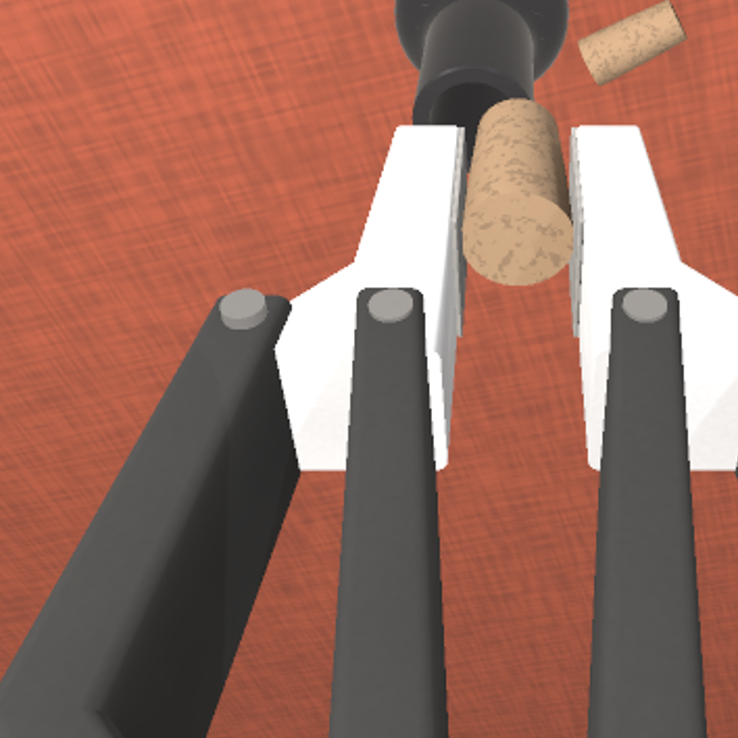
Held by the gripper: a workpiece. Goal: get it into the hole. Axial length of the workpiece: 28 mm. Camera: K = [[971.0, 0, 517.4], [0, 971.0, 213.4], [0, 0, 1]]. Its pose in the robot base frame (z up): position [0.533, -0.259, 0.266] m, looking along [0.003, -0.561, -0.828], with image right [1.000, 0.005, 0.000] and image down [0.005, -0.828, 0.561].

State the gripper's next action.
Shift the workpiece 7.1 mm left and 2.7 mm farther from the camera. Then guide it straight in.
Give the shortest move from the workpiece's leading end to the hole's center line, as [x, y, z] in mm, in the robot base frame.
[-7.2, -2.4, 0.0]
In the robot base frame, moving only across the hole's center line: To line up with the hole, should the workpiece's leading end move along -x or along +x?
-x
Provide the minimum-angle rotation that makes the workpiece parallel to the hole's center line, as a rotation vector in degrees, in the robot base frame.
[0, 0, 0]
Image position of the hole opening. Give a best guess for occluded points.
(473, 122)
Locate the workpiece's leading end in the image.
(517, 134)
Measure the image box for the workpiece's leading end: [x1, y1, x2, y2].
[477, 98, 558, 169]
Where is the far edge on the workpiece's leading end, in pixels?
(516, 169)
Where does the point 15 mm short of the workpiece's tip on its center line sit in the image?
(517, 187)
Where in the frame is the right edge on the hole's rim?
(517, 124)
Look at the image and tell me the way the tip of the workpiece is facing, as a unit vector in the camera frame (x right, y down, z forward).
[0.00, -0.56, 0.83]
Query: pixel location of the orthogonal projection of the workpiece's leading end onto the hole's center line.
(471, 148)
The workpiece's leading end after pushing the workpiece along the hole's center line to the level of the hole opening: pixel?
(517, 109)
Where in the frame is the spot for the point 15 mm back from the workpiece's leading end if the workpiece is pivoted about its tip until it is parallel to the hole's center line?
(517, 187)
